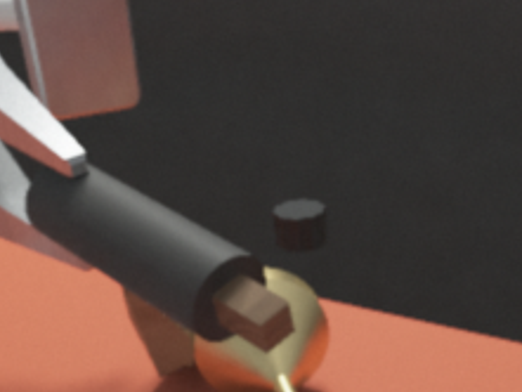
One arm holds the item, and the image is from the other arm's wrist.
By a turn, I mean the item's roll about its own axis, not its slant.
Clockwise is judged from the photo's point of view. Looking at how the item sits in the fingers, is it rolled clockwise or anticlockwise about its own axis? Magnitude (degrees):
Anticlockwise, 12°
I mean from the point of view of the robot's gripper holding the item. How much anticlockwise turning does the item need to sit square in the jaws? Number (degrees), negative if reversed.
+12
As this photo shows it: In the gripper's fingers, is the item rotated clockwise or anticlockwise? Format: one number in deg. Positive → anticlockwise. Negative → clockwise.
+12
